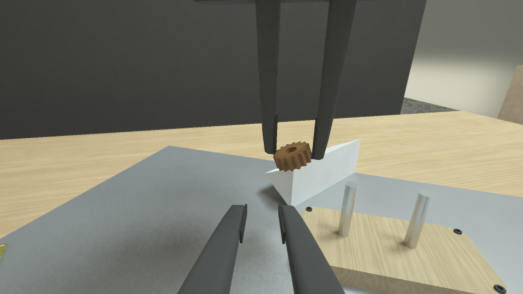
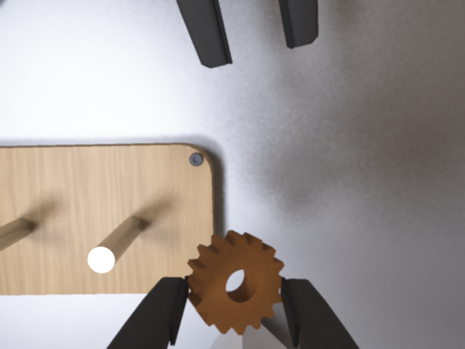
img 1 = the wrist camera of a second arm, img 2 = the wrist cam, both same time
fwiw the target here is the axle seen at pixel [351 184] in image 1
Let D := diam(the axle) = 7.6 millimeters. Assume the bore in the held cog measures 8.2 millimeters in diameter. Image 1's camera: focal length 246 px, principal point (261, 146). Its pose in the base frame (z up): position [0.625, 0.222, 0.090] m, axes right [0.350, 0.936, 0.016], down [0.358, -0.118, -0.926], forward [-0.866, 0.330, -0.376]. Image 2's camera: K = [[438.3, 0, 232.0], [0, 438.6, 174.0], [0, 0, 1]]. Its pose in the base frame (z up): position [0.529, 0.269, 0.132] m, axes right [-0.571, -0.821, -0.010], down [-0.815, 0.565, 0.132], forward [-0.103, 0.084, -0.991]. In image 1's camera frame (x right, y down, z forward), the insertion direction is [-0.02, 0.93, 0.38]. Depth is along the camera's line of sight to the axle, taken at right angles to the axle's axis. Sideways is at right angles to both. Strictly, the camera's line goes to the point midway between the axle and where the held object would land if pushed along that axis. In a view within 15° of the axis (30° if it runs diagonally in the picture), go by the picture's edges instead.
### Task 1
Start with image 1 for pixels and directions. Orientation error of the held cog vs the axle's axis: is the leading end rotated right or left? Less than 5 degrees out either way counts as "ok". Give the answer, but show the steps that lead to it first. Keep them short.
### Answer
Leading end at (294, 161)
10 mm back along its center line: (290, 148)
If it were straight, that would be at (295, 147)
The difference has a component of 5.4 px left
At about 1.55 px/mm, that's 5.4 / 1.55 = 3.5 mm
Its back end leans asin(3.5 / 10) = 20° that way, so its leading end points right
Final answer: right
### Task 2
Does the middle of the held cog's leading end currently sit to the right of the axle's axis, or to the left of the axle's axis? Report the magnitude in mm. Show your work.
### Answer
Leading end at (294, 161), axle at (351, 184)
Gap along the axis ≈ 10.5 mm
Pushed straight on, it lands at (293, 175)
Its miss has a component of 58.7 px left
Scale that way ≈ 1.58 px/mm
Offset = 58.7 / 1.58 = 37.2 mm
Final answer: 37.2 mm left
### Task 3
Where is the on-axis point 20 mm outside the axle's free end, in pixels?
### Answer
(357, 155)
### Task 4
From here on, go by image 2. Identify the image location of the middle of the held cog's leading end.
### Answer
(229, 276)
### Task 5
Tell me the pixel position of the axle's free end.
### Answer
(101, 259)
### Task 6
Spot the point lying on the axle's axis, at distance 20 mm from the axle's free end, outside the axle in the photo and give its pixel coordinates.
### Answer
(76, 286)
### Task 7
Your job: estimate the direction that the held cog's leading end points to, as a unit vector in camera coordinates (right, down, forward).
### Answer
[-0.34, -0.06, 0.94]
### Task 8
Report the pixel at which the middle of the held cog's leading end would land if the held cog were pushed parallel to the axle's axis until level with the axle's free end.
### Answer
(230, 262)
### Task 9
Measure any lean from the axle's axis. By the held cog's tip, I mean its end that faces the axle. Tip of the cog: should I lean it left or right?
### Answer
Right.
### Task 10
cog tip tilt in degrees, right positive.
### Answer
-17
